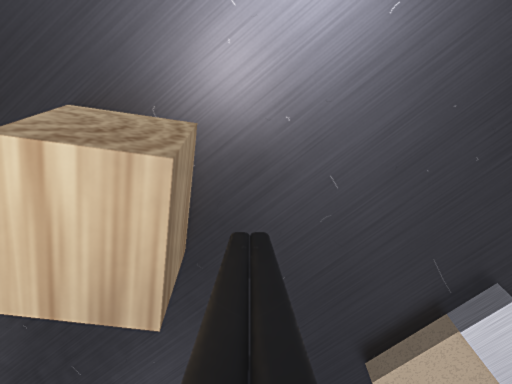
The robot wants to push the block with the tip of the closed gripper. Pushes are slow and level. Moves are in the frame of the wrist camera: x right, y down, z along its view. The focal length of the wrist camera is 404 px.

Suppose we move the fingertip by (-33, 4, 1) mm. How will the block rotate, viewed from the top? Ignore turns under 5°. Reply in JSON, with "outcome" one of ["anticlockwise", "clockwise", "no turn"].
{"outcome": "clockwise"}
